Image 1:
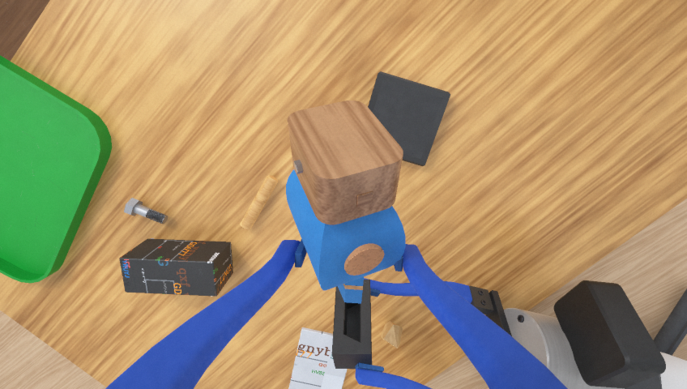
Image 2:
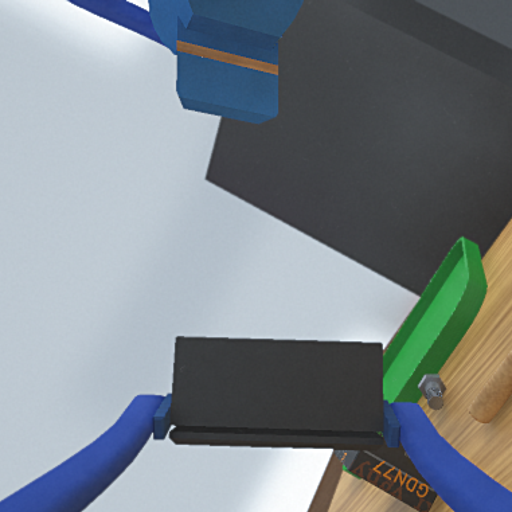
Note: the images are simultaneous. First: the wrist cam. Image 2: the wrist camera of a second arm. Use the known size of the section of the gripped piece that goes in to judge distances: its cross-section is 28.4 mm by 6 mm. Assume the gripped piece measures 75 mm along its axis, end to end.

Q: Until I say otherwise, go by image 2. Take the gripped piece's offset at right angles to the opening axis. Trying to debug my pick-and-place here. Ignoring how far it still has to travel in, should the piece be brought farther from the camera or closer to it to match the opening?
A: Closer
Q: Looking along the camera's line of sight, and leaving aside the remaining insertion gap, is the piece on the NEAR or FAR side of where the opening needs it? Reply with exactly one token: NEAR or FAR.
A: FAR
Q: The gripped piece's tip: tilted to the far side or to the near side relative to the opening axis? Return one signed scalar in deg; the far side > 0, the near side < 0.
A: 4
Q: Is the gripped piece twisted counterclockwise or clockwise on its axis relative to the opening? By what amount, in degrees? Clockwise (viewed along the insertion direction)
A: 24° counterclockwise
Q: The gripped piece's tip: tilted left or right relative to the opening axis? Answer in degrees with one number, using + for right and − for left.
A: 2
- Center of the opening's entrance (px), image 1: (352, 313)
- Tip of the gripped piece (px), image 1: (341, 278)
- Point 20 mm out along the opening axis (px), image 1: (350, 295)
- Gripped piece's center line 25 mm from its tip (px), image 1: (341, 244)
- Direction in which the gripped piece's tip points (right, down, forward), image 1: [-0.01, 0.69, 0.72]
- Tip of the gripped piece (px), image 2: (225, 112)
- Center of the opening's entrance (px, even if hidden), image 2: (278, 346)
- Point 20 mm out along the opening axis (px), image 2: (281, 267)
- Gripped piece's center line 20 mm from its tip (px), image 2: (225, 42)
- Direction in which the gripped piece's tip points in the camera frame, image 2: [0.00, 0.99, -0.12]
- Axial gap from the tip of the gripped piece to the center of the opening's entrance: 63 mm
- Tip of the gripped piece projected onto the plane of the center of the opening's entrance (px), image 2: (213, 345)
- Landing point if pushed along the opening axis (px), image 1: (349, 340)
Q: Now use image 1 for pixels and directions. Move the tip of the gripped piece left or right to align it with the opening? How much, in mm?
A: 3 mm right
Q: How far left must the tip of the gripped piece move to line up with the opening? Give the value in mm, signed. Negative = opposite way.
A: -3
